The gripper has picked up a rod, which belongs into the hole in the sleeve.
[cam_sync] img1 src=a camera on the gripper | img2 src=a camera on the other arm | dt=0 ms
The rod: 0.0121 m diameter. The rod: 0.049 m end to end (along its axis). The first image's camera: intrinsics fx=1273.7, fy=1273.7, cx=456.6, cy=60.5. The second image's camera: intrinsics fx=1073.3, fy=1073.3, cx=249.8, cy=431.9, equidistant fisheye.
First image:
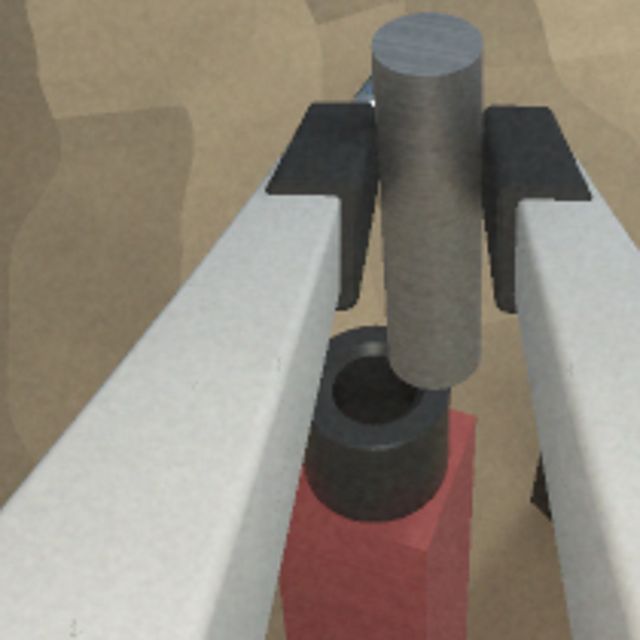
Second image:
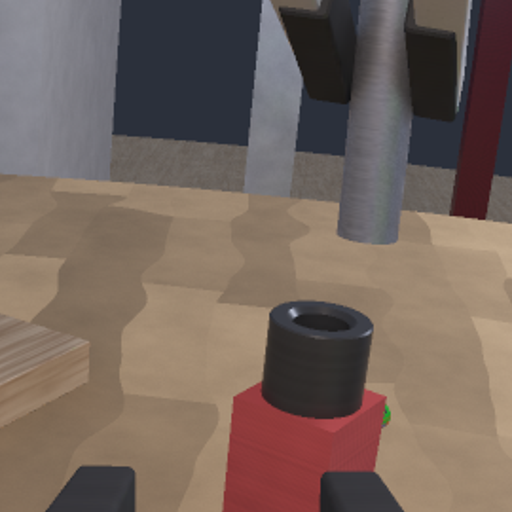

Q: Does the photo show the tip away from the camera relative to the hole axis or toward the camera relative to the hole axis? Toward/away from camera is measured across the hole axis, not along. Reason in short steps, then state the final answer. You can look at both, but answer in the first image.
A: The first image: tip at (435, 352), hole at (374, 383)
The second image: tip at (367, 236), hole at (322, 318)
Let g be the gap along the axis, d the offset away from the first image's camera, and s the offset to the right in the first image
s ≈ 8.5 mm
In the first image it looks 3.5 mm out along the axis: 0.61 g + 0.79 d - 0.03 s = 3.5
In the second image it looks 17.2 mm out along the axis: 0.94 g + 0.34 d - 0.04 s = 17.2
Solving: g = 23.5 mm, d = -13.4 mm
Answer: Toward

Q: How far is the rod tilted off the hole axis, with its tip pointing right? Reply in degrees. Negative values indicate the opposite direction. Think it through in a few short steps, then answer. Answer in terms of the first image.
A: Tip at (435, 352)
30 mm back along its center line: (430, 176)
If it were straight, that would be at (437, 184)
The difference has a component of 6.7 px left
At about 8.62 px/mm, that's 6.7 / 8.62 = 0.8 mm
Its rear end leans asin(0.8 / 30) = 2° that way, so its tip points right
Answer: 2

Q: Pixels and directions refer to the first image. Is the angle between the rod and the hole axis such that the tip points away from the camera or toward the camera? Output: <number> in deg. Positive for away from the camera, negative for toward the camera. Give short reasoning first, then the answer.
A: Tip at (435, 352)
30 mm back along its center line: (430, 176)
If it were straight, that would be at (437, 184)
The difference has a component of 8.0 px away from the camera
At about 5.95 px/mm, that's 8.0 / 5.95 = 1.3 mm
Its rear end leans asin(1.3 / 30) = 2° that way, so its tip points toward the camera
Answer: -2

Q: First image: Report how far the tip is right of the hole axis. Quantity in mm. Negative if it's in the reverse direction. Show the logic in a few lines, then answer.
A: Tip at (435, 352), hole at (374, 383)
Gap along the axis ≈ 23.6 mm
Pushed straight in, it lands at (433, 460)
Its miss has a component of 58.4 px right
Scale that way ≈ 6.88 px/mm
Offset = 58.4 / 6.88 = 8.5 mm
Answer: 8.5
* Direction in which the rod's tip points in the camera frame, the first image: [0.01, 0.81, 0.58]
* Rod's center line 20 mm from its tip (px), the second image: (378, 137)
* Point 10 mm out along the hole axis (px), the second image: (327, 274)
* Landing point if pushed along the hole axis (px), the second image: (351, 346)

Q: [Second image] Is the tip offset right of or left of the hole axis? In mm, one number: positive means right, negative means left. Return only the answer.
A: 7.0

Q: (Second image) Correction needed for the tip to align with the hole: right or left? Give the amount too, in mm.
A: 7.0 mm left

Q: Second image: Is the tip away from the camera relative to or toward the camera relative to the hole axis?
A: Toward

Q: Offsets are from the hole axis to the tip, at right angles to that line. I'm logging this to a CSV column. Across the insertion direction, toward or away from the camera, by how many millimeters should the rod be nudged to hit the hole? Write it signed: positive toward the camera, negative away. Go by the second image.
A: -14.5
